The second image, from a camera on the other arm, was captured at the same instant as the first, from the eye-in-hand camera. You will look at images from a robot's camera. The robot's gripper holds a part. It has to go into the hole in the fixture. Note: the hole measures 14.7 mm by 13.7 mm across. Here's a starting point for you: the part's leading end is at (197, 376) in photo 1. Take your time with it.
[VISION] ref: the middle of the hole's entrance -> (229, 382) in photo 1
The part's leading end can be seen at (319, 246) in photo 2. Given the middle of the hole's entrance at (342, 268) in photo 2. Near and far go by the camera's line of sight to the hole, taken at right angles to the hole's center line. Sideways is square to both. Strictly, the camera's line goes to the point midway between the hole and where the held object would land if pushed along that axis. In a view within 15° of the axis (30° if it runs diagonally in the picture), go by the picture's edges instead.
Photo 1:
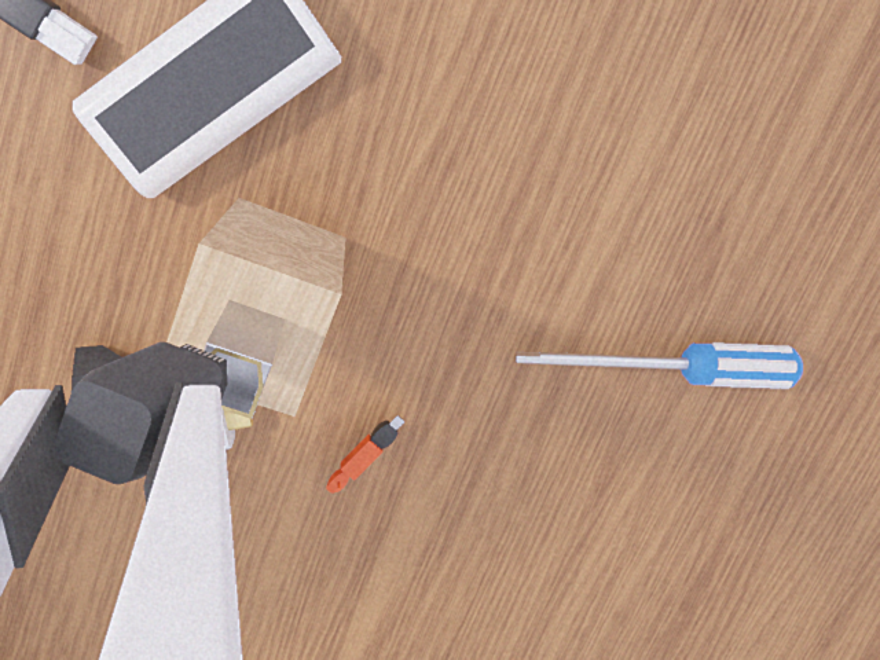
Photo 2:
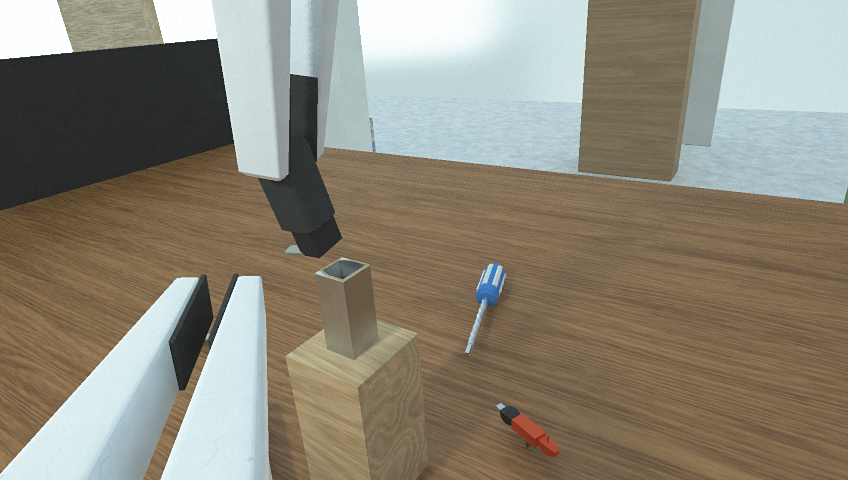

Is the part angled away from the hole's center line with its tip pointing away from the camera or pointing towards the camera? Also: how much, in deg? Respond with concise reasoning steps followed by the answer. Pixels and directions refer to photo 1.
Tip at (197, 376)
30 mm back along its center line: (144, 408)
If it were straight, that would be at (170, 431)
The difference has a component of 9.5 px towards the camera
At about 4.49 px/mm, that's 9.5 / 4.49 = 2.1 mm
Its rear end leans asin(2.1 / 30) = 4° that way, so its tip points away from the camera
Answer: 4 degrees away
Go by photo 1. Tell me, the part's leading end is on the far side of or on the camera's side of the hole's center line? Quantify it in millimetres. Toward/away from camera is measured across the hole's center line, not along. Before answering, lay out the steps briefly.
Photo 1: tip at (197, 376), hole at (229, 382)
Photo 2: tip at (319, 246), hole at (342, 268)
Let g be the gap along the axis, d the offset away from photo 1's camera, and s the offset to the right in photo 1
s ≈ -7.4 mm
In photo 1 it looks 1.4 mm out along the axis: 0.4 g + 0.92 d + 0.04 s = 1.4
In photo 2 it looks 10.3 mm out along the axis: 0.9 g - 0.34 d + 0.28 s = 10.3
Solving: g = 12.4 mm, d = -3.6 mm
Answer: 3.6 mm to the camera's side
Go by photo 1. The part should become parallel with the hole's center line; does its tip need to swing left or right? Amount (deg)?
13 degrees left
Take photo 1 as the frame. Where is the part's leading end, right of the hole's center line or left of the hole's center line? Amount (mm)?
7.4 mm left
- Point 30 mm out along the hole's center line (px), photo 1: (208, 432)
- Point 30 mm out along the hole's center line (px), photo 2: (333, 202)
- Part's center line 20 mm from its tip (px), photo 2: (301, 204)
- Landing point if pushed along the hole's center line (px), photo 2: (323, 273)
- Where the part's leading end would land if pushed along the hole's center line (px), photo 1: (207, 358)
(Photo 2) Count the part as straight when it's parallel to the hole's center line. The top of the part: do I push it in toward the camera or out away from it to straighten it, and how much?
Out away from the camera, 5 degrees
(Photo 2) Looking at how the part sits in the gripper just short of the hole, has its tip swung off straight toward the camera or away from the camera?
Its tip has swung 5° away from the camera.
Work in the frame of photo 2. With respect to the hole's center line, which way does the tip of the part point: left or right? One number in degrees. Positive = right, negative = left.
12
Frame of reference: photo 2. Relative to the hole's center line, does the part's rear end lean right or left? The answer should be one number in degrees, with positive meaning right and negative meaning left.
-12
